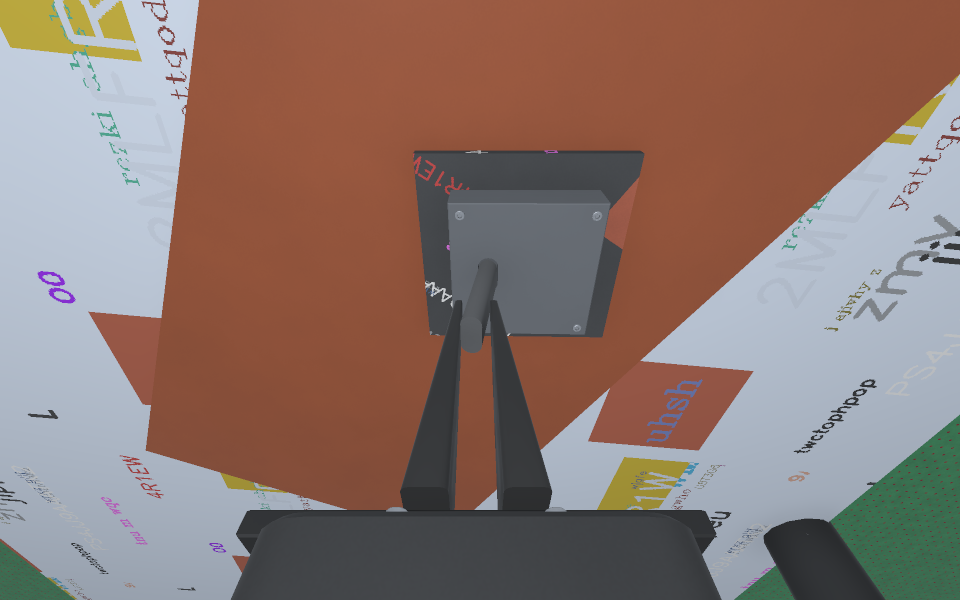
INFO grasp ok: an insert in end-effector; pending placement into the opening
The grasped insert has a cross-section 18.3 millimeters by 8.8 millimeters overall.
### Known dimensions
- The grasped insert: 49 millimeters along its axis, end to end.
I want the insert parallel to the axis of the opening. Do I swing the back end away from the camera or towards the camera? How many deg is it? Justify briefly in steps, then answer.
If it were straight, the insert would be seen about 31° from end-on
It's seen about 30° from end-on
Its back end leans 31 - 30 = 1° towards the camera, so its leading end points away from the camera
Final answer: 1 degree away
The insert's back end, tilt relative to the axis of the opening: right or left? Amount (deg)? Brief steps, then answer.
Leading end at [487, 276]
30 mm back along its center line: [478, 309]
If it were straight, that would be at [487, 311]
The difference has a component of 9.2 px left
At about 2.28 px/mm, that's 9.2 / 2.28 = 4.0 mm
Its back end leans asin(4.0 / 30) = 8° that way, so its leading end points right
Final answer: 8 degrees left
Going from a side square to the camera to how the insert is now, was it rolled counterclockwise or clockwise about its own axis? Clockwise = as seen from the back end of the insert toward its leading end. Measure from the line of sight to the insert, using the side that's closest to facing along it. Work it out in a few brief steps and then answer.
Across its leading end, its midline runs from [479, 275] to [496, 277]
Square to the camera, that would run from [479, 273] to [496, 278]
So it's rolled about 13° counterclockwise
Final answer: Counterclockwise
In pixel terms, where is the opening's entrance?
[487, 275]
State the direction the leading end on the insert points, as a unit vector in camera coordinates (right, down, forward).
[0.16, -0.53, 0.83]
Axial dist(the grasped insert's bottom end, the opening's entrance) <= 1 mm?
Yes
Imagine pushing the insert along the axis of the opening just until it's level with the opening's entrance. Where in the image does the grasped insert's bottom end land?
[487, 275]
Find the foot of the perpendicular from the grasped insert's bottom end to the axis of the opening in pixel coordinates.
[487, 276]
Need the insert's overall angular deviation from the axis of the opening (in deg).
8
